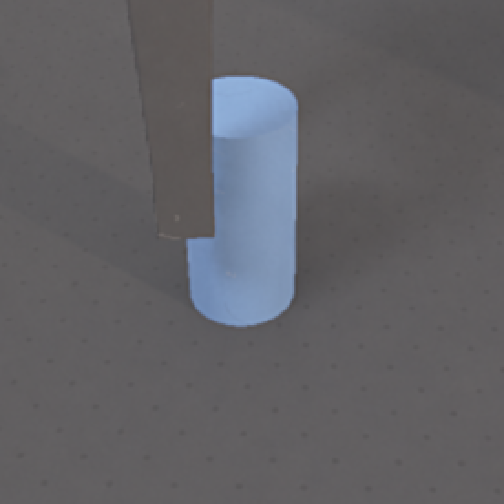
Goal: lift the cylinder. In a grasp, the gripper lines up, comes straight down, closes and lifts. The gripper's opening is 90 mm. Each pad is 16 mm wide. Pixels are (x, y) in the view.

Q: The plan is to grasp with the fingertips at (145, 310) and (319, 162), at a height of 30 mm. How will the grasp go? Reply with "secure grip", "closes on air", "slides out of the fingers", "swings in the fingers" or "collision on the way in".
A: secure grip
